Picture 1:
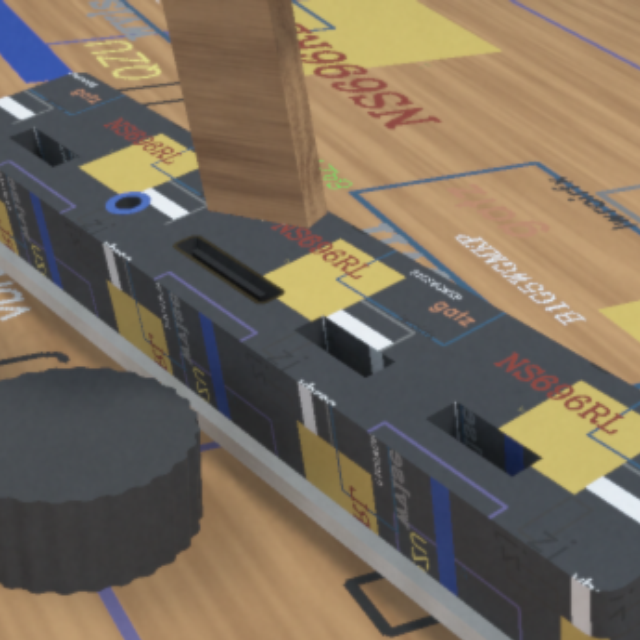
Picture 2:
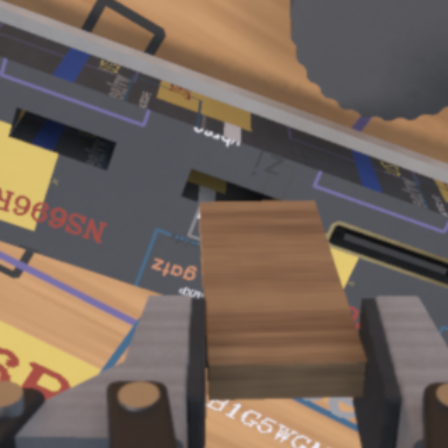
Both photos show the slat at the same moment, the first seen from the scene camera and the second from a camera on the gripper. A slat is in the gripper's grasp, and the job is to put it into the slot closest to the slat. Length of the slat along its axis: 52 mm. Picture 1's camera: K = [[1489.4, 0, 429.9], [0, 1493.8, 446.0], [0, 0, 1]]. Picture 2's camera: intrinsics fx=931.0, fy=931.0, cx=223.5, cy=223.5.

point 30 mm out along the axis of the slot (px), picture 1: [324, 200]
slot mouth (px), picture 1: [343, 345]
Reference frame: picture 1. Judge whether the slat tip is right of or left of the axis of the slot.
left
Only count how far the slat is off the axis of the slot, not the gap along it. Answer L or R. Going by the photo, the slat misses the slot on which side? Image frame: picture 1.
L
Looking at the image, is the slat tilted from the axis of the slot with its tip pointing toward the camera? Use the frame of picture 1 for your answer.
yes
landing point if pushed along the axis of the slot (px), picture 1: [292, 370]
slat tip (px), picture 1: [267, 212]
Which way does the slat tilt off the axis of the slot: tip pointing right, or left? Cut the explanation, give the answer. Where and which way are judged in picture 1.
right
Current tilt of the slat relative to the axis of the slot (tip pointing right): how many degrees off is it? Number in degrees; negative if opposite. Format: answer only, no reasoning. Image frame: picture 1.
+2
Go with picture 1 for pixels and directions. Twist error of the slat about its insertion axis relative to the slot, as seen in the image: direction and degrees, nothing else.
counterclockwise 20°
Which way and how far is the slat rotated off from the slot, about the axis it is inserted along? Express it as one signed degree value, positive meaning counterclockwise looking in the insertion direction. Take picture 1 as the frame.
+20°
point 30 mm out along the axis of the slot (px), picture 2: [233, 261]
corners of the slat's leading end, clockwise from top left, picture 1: [208, 211], [228, 196], [327, 213], [308, 229]
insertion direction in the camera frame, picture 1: [0.07, 0.78, 0.62]
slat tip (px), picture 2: [256, 215]
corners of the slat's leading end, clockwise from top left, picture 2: [199, 201], [314, 200], [312, 228], [199, 230]
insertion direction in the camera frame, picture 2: [0.01, -0.41, 0.91]
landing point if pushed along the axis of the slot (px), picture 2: [253, 153]
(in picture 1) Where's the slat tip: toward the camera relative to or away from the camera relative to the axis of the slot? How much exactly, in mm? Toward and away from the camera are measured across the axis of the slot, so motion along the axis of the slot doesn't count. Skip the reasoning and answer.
toward, 5.7 mm
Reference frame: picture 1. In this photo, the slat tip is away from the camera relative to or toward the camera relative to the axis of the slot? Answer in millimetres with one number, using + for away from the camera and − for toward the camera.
-5.7
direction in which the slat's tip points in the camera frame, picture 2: [-0.05, -0.43, 0.90]
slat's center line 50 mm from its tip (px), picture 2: [286, 374]
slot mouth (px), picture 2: [233, 199]
